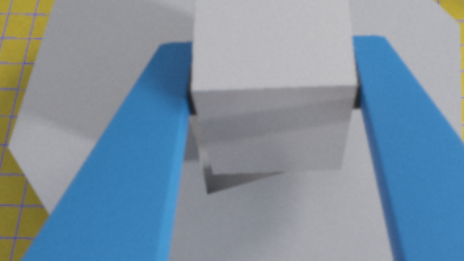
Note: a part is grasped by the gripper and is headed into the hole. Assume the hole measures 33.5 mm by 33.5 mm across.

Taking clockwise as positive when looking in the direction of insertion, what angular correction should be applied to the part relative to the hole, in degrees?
-14°
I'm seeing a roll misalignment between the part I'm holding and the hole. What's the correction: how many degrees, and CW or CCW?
14° CCW
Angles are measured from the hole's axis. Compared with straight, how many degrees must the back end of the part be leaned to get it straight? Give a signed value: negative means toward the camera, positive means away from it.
-2°
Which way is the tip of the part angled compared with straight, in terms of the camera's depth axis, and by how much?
Toward the camera, 2°
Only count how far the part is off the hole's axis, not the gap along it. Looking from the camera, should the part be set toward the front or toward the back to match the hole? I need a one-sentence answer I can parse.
It should be set toward the back.
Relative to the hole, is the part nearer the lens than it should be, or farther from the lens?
Nearer
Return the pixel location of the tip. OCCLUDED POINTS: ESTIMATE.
[275, 112]
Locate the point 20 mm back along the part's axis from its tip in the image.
[273, 74]
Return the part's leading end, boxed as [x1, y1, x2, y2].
[213, 55, 341, 174]
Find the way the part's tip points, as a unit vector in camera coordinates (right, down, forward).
[0.01, 0.55, 0.84]
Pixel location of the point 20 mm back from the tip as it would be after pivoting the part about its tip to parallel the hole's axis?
[273, 77]
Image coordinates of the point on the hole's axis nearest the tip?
[256, 95]
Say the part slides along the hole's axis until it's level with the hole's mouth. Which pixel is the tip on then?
[275, 125]
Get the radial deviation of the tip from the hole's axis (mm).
6.0
